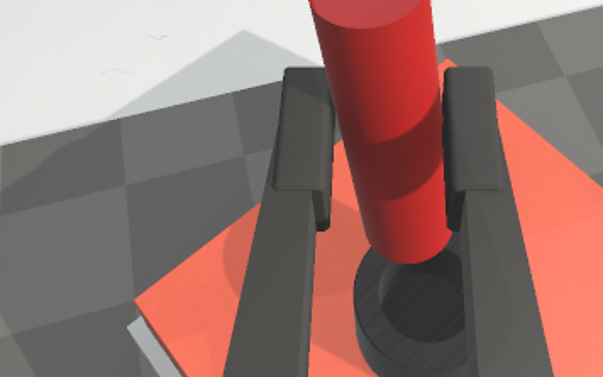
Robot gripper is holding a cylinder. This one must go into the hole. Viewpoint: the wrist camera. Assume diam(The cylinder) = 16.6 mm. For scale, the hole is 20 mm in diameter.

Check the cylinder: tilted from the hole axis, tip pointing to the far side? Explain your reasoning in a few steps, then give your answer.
If it were straight, the cylinder would be seen about 26° from end-on
It's seen about 30° from end-on
Its tail end leans 30 - 26 = 4° to the far side, so its tip points to the near side
So: no
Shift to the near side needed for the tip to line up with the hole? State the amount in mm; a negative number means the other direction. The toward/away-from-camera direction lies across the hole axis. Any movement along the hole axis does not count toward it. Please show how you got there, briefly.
Tip at (408, 221), hole at (428, 291)
Gap along the axis ≈ 25.3 mm
Pushed straight in, it lands at (406, 279)
Its miss has a component of 10.7 px to the far side
Scale that way ≈ 4.86 px/mm
Offset = 10.7 / 4.86 = 2.2 mm
So: 2.2
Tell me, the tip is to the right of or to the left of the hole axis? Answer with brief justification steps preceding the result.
Tip at (408, 221), hole at (428, 291)
Gap along the axis ≈ 25.3 mm
Pushed straight in, it lands at (406, 279)
Its miss has a component of 22.2 px left
Scale that way ≈ 4.91 px/mm
Offset = 22.2 / 4.91 = 4.5 mm
So: left
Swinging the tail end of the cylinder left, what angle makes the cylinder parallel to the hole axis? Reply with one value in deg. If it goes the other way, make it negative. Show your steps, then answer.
Tip at (408, 221)
50 mm back along its center line: (377, 42)
If it were straight, that would be at (415, 57)
The difference has a component of 38.7 px left
At about 6.96 px/mm, that's 38.7 / 6.96 = 5.6 mm
Its tail end leans asin(5.6 / 50) = 6° that way, so its tip points right
So: -6
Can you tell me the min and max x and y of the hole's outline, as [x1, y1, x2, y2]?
[379, 244, 477, 342]
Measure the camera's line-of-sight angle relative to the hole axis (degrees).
22°
